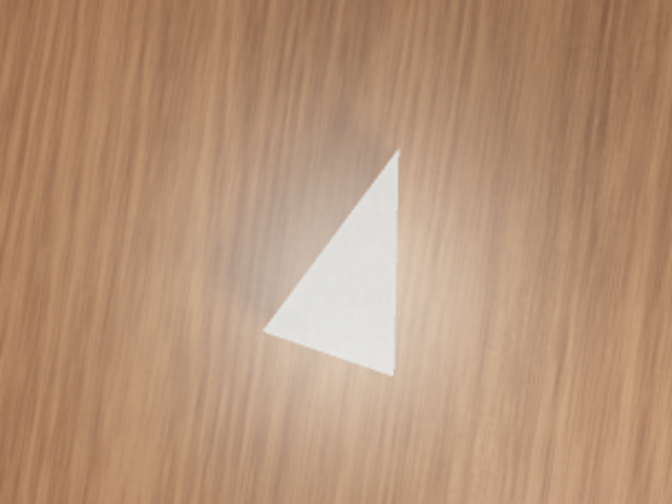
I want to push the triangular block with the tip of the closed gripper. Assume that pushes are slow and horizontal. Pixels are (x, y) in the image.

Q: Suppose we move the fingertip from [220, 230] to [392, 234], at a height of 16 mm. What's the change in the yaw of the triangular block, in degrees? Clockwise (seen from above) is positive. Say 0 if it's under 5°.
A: 38
